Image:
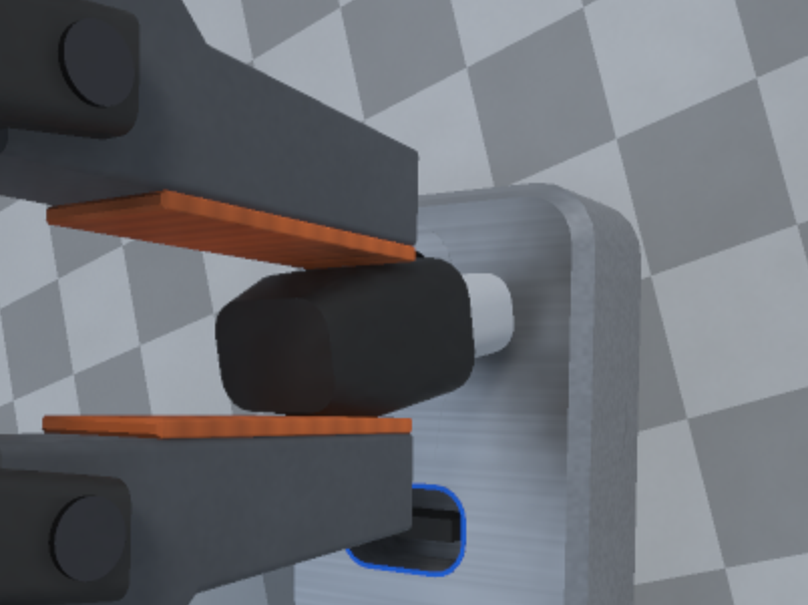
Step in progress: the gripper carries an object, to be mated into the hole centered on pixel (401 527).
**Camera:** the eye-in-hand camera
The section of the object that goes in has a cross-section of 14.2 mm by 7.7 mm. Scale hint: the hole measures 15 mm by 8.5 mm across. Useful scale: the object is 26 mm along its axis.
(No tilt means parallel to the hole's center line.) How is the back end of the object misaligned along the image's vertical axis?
Tilted down
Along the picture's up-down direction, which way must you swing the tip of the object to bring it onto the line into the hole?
Downward
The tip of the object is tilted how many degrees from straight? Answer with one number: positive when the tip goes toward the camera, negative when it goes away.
+1.7°
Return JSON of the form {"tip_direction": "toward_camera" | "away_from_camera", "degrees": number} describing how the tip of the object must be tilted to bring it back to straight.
{"tip_direction": "away_from_camera", "degrees": 1.7}
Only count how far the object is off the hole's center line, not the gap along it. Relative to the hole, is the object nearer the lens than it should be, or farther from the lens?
Nearer
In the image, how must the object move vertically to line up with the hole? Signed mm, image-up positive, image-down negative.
-21.7 mm
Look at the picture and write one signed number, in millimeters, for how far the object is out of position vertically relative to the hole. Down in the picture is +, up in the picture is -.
-21.7 mm
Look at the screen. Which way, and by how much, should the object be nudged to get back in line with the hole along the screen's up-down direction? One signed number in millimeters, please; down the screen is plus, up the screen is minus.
+21.7 mm
